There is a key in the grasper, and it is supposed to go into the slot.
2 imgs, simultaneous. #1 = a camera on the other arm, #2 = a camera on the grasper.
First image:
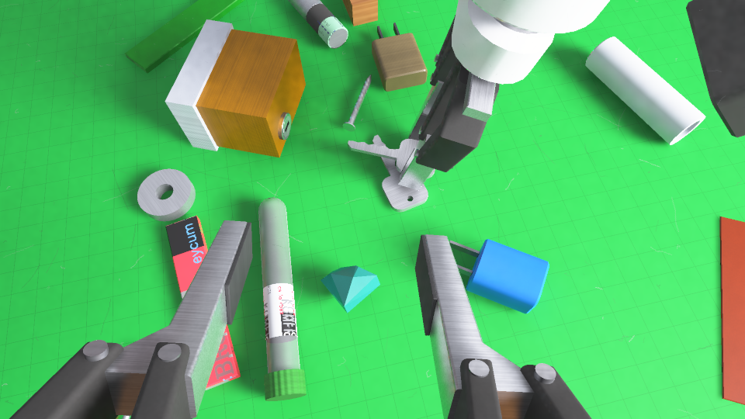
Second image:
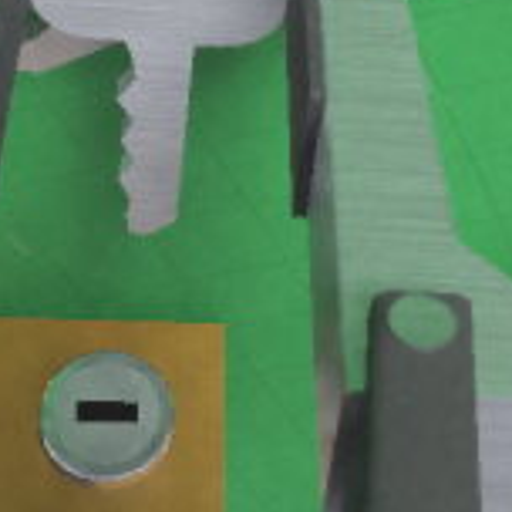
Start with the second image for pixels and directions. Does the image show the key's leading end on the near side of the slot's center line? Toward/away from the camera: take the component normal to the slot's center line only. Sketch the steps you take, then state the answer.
The second image: tip at [140, 223], slot at [107, 412]
The first image: tip at [348, 143], slot at [287, 126]
Let g be the gap along the axis, d the offset away from the second image's camera, and s the offset to the right in the second image
s ≈ 2.3 mm
In the second image it looks 20.5 mm out along the axis: 0.42 g + 0.91 d - 0.01 s = 20.5
In the first image it looks 40.2 mm out along the axis: 0.95 g + 0.25 d - 0.17 s = 40.2
Solving: g = 41.9 mm, d = 3.2 mm
Answer: no
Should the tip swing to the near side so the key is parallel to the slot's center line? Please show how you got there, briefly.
If it were straight, the key would be seen about 31° from end-on
It's seen about 35° from end-on
Its tail end leans 35 - 31 = 4° to the far side, so its tip points to the near side
Answer: no
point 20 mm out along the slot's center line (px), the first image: [316, 131]
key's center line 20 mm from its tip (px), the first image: [378, 149]
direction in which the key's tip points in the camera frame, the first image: [-0.97, -0.22, 0.04]
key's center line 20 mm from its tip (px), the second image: [149, 112]
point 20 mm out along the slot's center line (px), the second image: [112, 338]
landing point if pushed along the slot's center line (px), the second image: [126, 390]
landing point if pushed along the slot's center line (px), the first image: [286, 132]
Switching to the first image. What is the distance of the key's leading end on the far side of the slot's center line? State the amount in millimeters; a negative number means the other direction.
+1.2
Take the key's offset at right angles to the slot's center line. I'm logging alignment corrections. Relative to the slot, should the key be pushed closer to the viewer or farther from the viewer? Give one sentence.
It should be pushed closer to the viewer.
